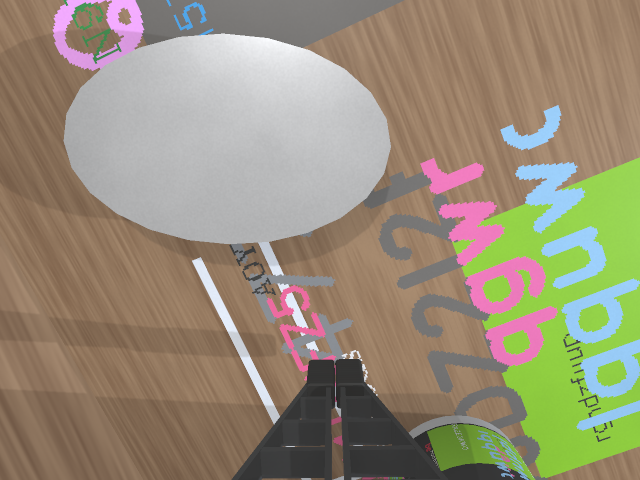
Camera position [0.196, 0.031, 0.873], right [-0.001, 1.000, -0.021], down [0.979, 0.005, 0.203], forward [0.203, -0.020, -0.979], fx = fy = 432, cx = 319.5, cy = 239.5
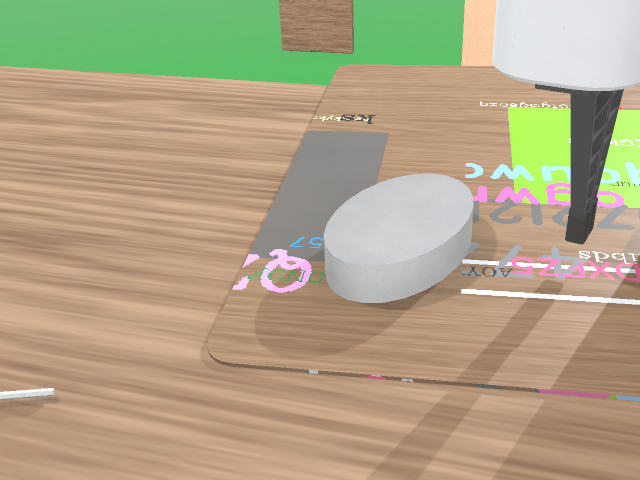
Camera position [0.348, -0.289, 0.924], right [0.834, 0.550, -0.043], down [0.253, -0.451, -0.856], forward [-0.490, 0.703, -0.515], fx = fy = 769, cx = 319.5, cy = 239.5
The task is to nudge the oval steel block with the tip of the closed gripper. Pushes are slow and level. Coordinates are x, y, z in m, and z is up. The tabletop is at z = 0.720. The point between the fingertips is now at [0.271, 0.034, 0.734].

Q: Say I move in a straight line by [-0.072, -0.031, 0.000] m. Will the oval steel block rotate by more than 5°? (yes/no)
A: no

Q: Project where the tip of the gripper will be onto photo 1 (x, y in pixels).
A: [238, 160]

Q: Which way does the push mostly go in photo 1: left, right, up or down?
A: up
